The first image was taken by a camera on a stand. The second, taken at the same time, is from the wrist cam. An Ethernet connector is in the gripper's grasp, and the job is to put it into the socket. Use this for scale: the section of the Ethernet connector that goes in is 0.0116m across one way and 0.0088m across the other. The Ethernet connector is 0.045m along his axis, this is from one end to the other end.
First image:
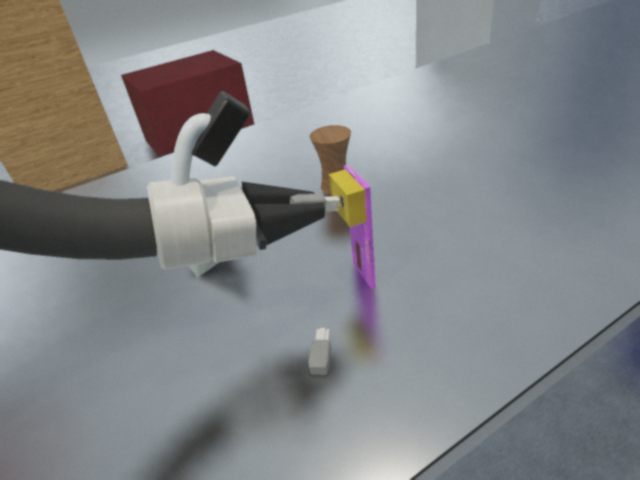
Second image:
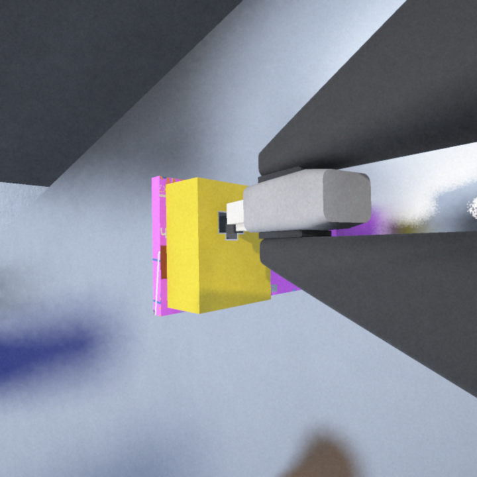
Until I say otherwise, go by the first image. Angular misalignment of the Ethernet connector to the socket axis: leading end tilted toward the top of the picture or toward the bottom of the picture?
down
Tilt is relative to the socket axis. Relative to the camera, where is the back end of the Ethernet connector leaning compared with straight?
Toward the camera
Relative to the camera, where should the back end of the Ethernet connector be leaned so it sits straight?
Away from the camera
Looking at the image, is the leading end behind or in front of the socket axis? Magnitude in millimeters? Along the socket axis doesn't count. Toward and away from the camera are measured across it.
in front, 3 mm
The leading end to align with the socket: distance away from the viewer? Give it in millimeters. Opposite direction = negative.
3
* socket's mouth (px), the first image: (342, 201)
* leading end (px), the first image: (337, 203)
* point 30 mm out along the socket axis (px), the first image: (312, 210)
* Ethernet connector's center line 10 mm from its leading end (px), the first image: (327, 204)
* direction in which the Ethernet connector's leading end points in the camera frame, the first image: [0.92, -0.09, 0.39]
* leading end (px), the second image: (241, 214)
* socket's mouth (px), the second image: (231, 223)
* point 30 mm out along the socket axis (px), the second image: (305, 217)
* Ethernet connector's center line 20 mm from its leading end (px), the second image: (278, 208)
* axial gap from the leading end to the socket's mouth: 6 mm
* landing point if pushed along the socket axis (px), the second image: (229, 215)
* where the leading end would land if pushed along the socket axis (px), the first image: (343, 201)
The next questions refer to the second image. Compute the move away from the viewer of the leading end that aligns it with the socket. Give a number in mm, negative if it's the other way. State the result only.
1
